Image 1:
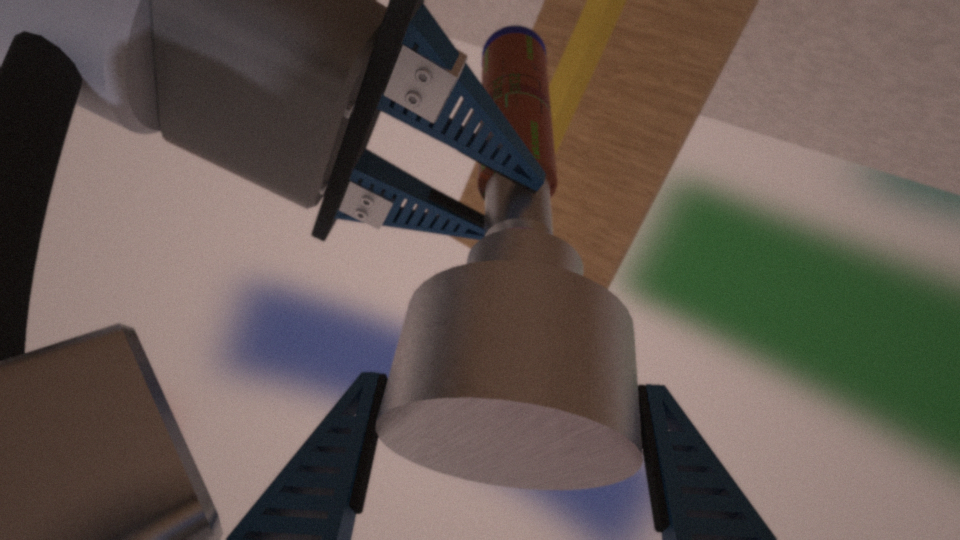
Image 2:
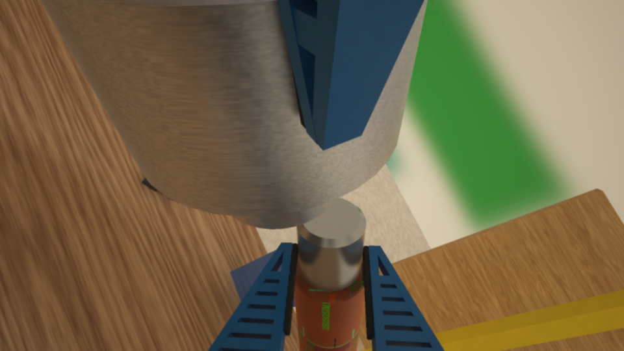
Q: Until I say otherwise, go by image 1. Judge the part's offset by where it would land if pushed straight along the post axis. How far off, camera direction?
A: 16 mm too close to the camera.

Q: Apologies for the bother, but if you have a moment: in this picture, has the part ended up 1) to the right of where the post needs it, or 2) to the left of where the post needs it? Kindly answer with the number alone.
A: 1

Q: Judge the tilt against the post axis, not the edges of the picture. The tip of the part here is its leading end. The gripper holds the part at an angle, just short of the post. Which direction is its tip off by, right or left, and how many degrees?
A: Right, 6 degrees

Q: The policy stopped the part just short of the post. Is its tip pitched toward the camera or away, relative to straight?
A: Its tip is pitched away from the camera.

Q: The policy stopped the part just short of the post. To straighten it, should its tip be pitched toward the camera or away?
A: Its tip should be pitched toward the camera.
